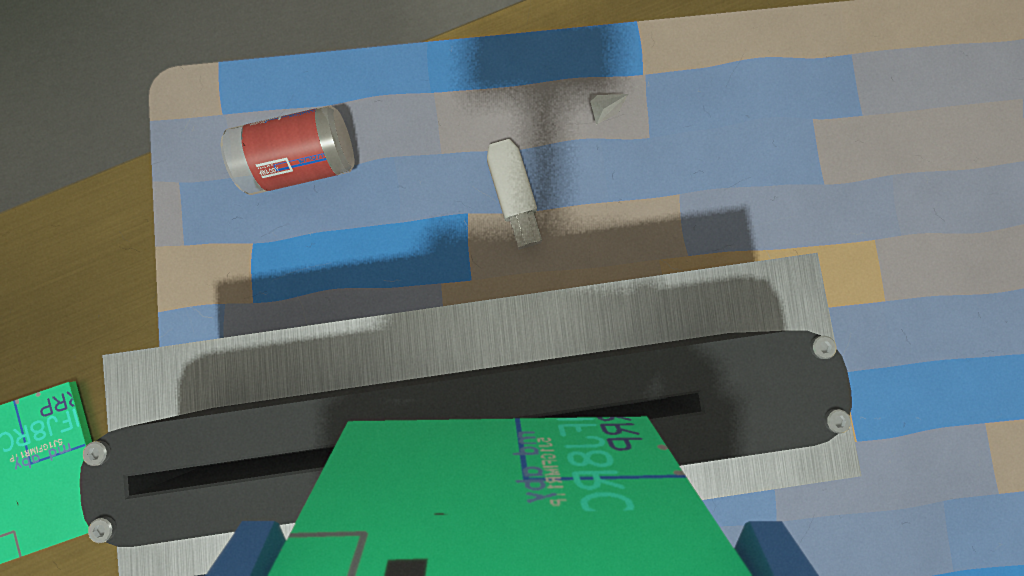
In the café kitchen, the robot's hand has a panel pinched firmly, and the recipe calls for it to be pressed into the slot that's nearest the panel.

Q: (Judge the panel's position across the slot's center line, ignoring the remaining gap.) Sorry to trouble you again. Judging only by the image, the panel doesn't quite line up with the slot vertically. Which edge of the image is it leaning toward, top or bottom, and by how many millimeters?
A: Top, 0.9 mm
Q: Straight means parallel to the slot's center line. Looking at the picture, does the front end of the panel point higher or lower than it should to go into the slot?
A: higher
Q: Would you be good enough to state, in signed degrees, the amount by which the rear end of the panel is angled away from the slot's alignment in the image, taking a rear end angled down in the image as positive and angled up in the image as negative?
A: +18°
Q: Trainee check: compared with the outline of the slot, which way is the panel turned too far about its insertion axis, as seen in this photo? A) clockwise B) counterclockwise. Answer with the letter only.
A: A
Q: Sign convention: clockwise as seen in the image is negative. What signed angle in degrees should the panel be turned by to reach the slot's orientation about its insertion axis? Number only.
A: 8
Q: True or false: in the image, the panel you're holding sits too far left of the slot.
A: True
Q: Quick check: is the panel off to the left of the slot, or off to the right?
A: It's off to the left.
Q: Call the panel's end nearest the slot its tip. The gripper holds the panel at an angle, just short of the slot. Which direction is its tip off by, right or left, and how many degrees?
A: Left, 3 degrees
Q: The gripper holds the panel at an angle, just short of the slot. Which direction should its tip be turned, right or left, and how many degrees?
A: Right, 3 degrees
